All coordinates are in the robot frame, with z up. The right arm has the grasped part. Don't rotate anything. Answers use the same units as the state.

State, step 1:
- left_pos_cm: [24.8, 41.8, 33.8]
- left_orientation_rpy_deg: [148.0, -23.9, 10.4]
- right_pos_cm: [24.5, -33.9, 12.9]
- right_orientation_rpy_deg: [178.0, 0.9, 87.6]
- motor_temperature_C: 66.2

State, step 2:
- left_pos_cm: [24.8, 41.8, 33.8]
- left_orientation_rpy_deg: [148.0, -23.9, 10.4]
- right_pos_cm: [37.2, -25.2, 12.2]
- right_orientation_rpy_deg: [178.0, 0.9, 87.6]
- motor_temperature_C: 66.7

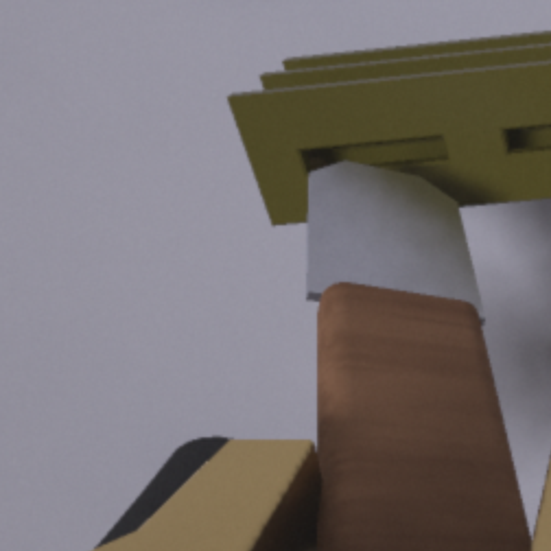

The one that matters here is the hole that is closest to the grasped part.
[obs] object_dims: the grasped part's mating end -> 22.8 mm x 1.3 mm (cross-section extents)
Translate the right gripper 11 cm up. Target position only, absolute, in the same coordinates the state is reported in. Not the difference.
[37.2, -25.2, 23.2]
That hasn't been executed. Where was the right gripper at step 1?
[24.5, -33.9, 12.9]
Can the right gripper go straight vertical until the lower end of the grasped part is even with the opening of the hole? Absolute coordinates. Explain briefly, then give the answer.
Now at [37.2, -25.2, 12.2]
Move by [0.0, 0.0, -1.4]
x: 37.2 + 0.0 = 37.2
y: -25.2 + 0.0 = -25.2
z: 12.2 - 1.4 = 10.8
So: [37.2, -25.2, 10.8]
